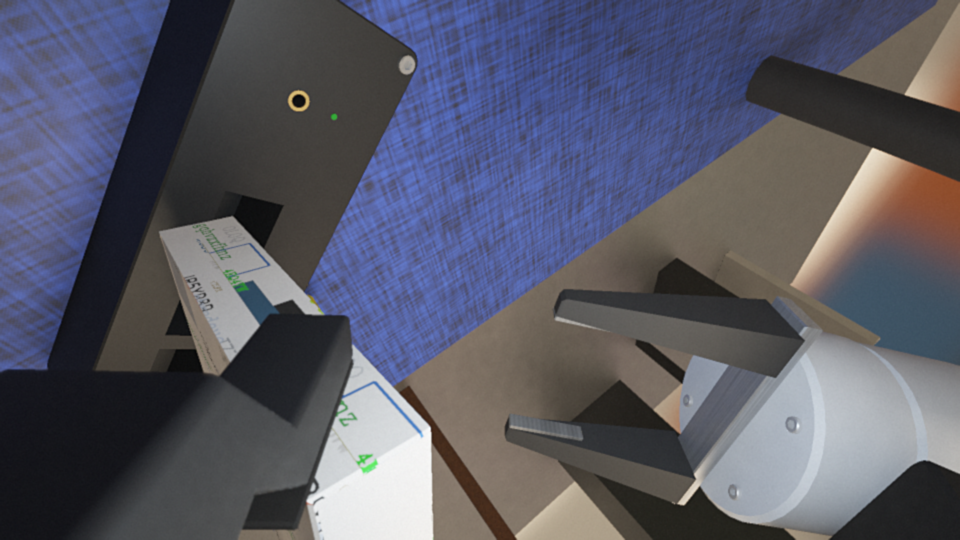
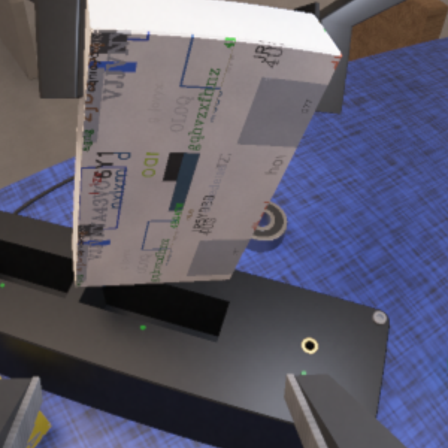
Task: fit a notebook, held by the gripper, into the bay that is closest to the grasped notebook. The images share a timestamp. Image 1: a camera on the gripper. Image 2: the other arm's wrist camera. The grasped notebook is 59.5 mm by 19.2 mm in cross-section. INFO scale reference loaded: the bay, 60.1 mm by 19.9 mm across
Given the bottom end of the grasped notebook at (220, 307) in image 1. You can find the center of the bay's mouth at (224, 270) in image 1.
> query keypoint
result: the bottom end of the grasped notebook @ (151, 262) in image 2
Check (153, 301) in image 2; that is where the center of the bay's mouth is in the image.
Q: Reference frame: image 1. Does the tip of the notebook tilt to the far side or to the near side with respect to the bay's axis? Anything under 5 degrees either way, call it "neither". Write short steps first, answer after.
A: If it were straight, the notebook would be seen about 41° from end-on
It's seen about 31° from end-on
Its back end leans 41 - 31 = 10° to the near side, so its tip points to the far side
=> far side
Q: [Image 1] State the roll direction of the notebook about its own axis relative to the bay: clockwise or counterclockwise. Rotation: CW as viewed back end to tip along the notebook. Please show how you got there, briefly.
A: Across its tip, its midline runs from (188, 317) to (249, 298)
Matched to the bay, that would run from (188, 305) to (249, 310)
So it's rolled about 28° counterclockwise
=> counterclockwise
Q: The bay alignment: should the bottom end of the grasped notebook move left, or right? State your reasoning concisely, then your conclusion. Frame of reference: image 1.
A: Tip at (220, 307), bay at (224, 270)
Gap along the axis ≈ 20.1 mm
Pushed straight in, it lands at (205, 272)
Its miss has a component of 18.0 px left
Scale that way ≈ 3.22 px/mm
Offset = 18.0 / 3.22 = 5.6 mm
=> right
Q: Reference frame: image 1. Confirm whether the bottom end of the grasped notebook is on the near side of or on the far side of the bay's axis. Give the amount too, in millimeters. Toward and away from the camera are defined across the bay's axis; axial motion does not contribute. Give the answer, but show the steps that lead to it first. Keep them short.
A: Image 1: tip at (220, 307), bay at (224, 270)
Image 2: tip at (151, 262), bay at (153, 301)
Let g be the gap along the axis, d the offset away from image 1's camera, and s the offset to the right in image 1
s ≈ -5.6 mm
In image 1 it looks 10.8 mm out along the axis: 0.6 g + 0.8 d + 0.02 s = 10.8
In image 2 it looks 0.5 mm across the axis (right is positive): -0.98 d + 0.19 s = 0.5
Solving: g = 20.3 mm, d = -1.6 mm
=> 1.6 mm to the near side
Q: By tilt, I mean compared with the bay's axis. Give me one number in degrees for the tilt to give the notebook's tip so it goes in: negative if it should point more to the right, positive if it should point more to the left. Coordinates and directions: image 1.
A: -4°
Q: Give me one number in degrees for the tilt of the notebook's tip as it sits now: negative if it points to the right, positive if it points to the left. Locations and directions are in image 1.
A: +4°
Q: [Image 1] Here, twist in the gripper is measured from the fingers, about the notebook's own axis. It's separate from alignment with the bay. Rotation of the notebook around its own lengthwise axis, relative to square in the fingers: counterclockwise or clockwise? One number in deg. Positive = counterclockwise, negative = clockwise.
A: 1
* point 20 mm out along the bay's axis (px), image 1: (239, 304)
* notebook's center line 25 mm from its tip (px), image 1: (243, 346)
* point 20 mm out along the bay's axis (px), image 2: (151, 275)
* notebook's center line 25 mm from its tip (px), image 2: (161, 223)
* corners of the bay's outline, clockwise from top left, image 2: (96, 265), (230, 301), (216, 342), (78, 302)
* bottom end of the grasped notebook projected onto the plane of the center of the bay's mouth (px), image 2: (153, 290)
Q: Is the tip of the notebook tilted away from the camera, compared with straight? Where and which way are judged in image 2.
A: Yes
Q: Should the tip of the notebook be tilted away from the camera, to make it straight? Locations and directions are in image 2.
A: No
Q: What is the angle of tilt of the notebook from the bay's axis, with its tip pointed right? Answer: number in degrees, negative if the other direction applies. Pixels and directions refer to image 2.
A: -11
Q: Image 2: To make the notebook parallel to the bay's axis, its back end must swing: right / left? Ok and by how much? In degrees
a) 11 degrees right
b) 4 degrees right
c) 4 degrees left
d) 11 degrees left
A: d
